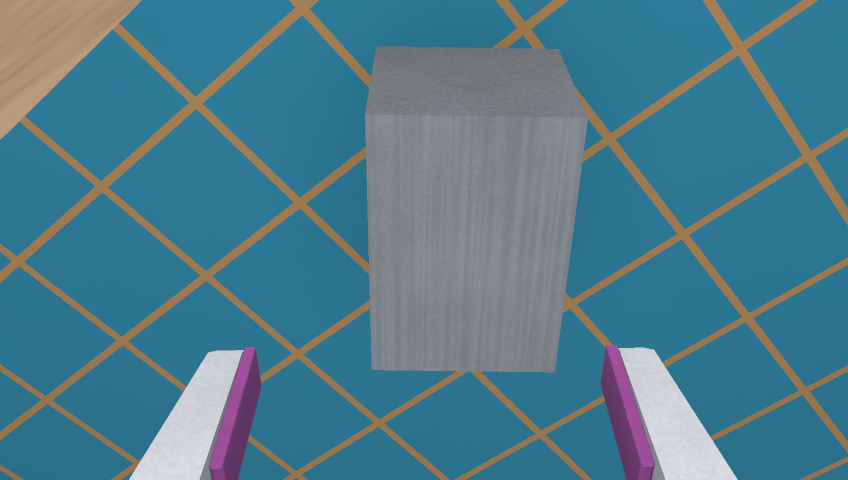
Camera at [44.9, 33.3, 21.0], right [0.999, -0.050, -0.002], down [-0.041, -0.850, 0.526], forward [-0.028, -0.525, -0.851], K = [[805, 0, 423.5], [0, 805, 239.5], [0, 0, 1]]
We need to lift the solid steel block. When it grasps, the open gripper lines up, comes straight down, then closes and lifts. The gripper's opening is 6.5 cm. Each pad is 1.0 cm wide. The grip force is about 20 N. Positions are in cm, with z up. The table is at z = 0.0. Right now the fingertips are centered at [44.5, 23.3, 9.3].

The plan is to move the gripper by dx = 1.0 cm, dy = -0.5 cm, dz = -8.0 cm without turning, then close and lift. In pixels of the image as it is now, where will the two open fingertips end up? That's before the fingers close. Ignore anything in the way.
[347, 188] and [582, 186]

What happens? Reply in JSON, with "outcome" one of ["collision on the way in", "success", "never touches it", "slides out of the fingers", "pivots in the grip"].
{"outcome": "success"}

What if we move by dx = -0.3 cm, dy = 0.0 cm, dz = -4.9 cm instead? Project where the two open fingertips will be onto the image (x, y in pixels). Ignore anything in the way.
[281, 233] and [551, 231]

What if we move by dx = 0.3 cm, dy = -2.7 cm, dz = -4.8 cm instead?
[322, 324] and [574, 323]

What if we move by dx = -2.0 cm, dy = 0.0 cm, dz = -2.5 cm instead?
[186, 294] and [486, 292]

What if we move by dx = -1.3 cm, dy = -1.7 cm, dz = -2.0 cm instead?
[226, 368] and [520, 367]

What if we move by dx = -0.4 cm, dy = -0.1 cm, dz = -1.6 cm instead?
[254, 319] and [569, 317]
